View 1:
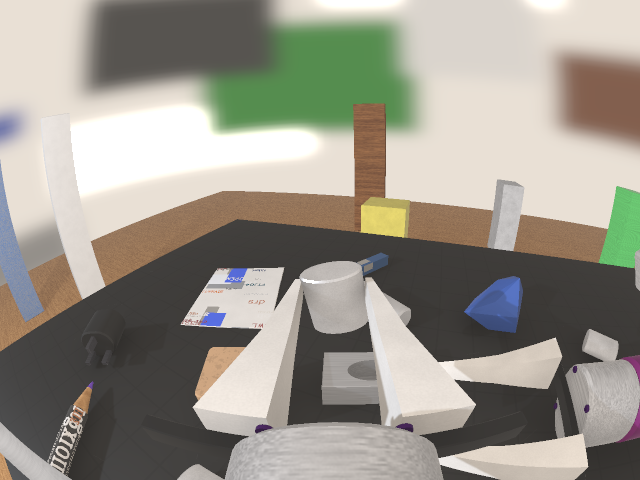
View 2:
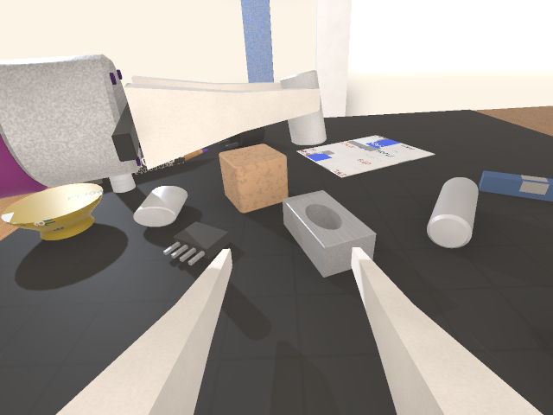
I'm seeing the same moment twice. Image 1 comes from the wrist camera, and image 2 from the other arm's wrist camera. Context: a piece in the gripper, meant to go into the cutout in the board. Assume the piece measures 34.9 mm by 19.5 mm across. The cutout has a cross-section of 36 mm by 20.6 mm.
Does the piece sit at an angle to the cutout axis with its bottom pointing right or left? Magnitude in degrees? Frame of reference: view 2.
right, 10°
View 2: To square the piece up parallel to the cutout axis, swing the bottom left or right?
left
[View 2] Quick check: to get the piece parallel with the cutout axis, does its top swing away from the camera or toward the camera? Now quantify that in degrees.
toward, 5°
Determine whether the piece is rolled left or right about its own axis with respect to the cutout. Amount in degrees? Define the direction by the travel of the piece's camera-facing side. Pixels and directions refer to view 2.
right, 1°
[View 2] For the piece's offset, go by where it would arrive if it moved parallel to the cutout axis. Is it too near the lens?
No
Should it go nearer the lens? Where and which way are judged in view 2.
Yes
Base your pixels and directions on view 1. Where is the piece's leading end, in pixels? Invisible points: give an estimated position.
(341, 323)
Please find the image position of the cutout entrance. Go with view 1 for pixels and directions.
(371, 369)
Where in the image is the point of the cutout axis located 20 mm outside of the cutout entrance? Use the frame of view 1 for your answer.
(374, 351)
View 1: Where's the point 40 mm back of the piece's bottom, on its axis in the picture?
(330, 272)
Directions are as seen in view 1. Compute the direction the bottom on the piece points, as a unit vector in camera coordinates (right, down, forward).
[0.19, 0.87, 0.45]
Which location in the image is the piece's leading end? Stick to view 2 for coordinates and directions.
(308, 141)
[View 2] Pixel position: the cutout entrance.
(322, 215)
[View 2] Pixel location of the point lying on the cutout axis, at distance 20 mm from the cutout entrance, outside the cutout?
(323, 189)
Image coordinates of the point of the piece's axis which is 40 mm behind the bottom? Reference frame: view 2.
(297, 77)
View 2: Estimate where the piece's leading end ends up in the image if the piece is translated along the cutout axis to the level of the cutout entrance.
(308, 201)
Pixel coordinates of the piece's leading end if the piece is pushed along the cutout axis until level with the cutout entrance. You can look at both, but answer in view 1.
(340, 370)
